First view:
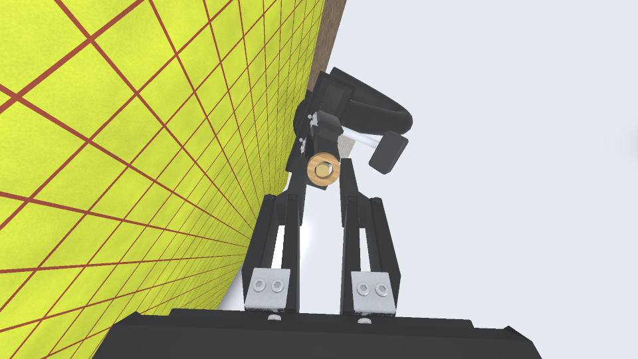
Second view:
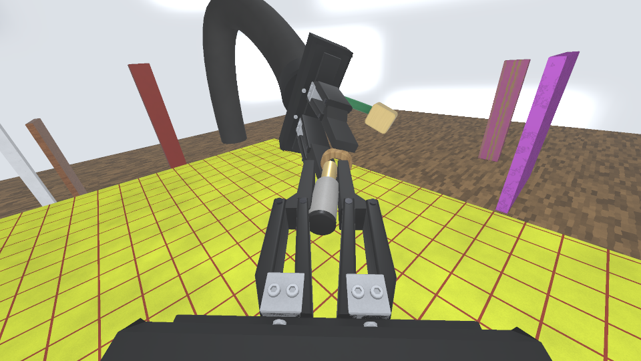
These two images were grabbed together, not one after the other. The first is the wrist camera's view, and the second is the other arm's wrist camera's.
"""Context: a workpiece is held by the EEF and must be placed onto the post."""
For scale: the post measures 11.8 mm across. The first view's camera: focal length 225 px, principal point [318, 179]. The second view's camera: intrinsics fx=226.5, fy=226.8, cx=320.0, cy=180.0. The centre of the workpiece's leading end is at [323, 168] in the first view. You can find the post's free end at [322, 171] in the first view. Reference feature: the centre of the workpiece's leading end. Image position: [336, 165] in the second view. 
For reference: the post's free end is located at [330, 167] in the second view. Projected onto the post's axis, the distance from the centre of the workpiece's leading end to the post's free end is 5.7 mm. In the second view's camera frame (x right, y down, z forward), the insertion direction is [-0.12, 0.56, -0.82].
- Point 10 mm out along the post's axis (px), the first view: [322, 175]
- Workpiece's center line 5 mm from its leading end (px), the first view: [323, 170]
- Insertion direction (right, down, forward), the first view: [0.03, -0.36, 0.93]
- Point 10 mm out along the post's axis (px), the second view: [331, 161]
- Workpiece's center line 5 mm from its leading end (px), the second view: [336, 161]
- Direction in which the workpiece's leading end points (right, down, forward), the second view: [-0.16, 0.65, -0.74]
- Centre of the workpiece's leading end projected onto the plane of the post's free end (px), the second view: [335, 168]
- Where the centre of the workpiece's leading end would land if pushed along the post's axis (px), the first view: [323, 166]
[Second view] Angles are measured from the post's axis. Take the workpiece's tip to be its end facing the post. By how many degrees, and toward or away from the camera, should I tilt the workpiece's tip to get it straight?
7 degrees, toward the camera.
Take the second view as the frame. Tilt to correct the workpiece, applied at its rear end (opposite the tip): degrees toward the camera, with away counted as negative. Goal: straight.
-7°
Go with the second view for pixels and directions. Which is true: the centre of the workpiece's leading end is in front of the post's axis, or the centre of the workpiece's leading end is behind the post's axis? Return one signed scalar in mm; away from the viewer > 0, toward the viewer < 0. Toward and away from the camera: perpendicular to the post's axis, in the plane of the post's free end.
1
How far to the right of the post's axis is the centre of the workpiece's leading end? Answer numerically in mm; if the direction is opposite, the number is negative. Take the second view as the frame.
5
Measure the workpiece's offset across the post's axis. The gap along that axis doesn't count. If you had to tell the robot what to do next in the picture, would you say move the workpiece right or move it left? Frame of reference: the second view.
I'd say move it left.
